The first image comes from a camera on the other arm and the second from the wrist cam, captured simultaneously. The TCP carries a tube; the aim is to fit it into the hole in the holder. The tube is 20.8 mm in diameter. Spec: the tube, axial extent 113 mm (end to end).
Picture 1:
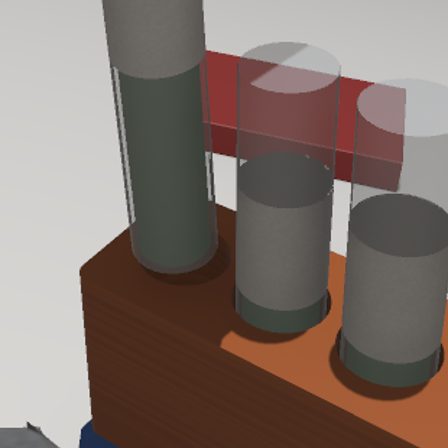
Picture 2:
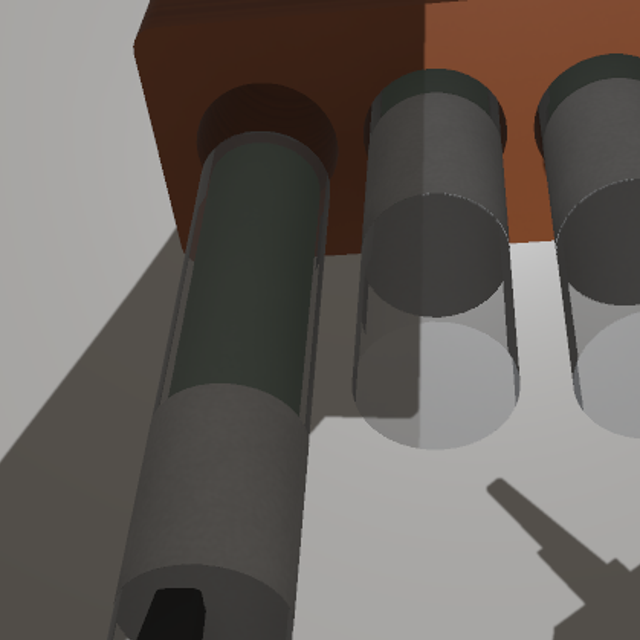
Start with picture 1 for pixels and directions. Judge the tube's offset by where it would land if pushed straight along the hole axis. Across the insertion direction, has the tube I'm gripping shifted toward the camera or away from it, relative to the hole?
It has shifted toward the camera.

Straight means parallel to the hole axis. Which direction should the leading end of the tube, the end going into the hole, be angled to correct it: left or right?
left

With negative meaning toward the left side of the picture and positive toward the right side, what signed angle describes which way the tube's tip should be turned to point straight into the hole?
-3°

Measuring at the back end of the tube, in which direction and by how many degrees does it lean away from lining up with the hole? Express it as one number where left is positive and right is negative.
+3°

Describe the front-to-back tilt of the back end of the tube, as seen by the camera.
Leaning toward the camera

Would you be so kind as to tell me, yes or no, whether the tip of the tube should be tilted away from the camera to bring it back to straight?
No

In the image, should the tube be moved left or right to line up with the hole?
Right
